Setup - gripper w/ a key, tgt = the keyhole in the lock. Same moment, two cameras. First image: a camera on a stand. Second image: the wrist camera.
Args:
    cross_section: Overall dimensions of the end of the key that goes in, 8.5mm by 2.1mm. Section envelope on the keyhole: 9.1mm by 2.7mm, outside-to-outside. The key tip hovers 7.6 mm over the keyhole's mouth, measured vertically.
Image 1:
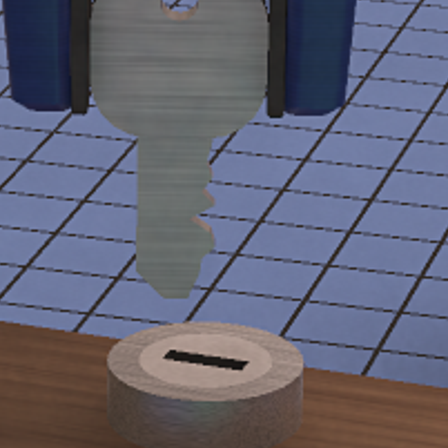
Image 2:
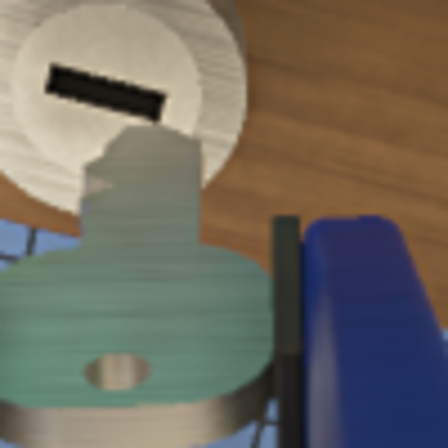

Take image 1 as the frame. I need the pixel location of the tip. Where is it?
(175, 295)
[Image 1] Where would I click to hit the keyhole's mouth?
(205, 360)
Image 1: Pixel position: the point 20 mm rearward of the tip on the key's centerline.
(178, 118)
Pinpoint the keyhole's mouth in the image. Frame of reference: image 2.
(105, 93)
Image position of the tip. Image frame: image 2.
(145, 137)
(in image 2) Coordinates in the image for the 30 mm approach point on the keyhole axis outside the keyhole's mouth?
(75, 294)
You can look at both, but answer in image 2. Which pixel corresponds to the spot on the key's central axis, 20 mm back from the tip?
(130, 278)
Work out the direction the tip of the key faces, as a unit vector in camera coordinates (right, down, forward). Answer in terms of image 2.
[-0.01, -0.57, 0.82]
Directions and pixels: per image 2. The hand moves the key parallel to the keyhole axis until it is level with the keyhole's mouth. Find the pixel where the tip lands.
(149, 92)
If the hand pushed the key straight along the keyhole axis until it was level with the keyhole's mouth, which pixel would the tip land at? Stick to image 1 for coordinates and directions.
(174, 359)
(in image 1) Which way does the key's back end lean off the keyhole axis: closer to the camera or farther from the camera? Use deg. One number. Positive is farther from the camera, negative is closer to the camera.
1
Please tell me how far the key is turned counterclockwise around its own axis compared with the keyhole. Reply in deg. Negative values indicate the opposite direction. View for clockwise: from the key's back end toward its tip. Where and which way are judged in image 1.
18
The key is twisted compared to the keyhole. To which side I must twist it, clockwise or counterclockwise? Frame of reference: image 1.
Clockwise
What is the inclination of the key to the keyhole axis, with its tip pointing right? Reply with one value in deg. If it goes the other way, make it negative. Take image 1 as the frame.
0
